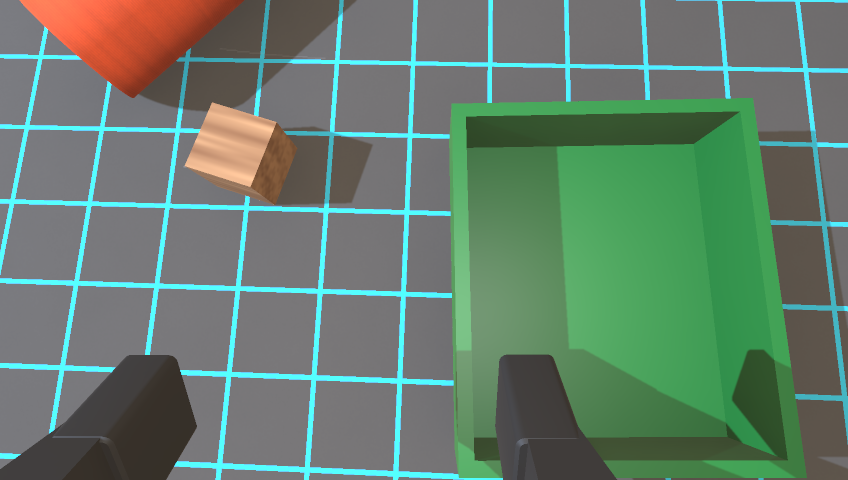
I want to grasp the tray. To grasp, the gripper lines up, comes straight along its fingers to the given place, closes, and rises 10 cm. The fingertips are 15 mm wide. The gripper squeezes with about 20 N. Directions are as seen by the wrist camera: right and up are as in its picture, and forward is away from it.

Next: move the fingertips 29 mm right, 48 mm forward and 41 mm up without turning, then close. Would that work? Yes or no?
Yes
